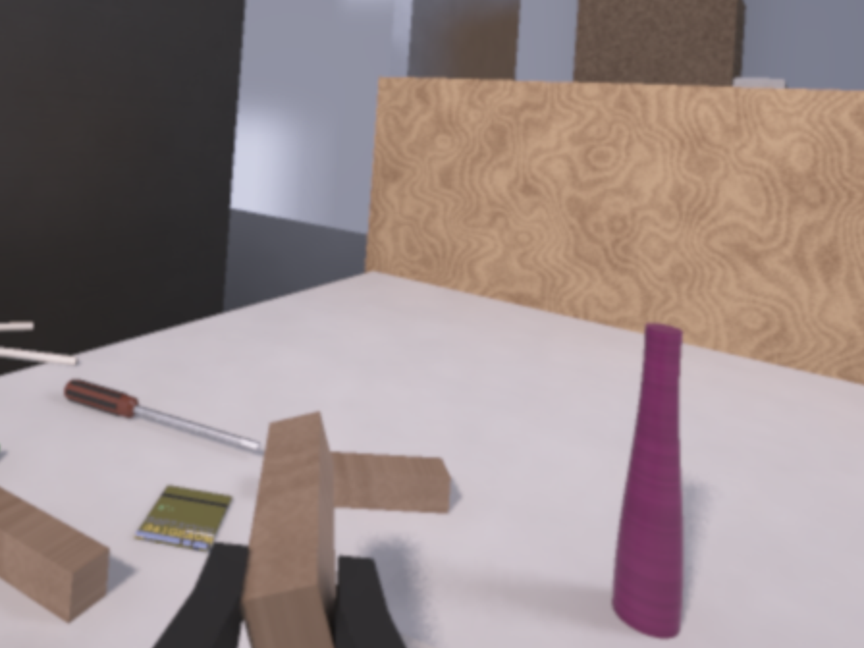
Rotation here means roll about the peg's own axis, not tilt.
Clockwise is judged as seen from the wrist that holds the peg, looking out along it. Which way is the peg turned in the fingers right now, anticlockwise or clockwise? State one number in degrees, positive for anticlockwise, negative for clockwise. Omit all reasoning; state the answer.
19
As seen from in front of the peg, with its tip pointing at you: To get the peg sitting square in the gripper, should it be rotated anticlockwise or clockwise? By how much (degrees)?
19 degrees anticlockwise
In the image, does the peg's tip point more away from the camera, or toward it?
away
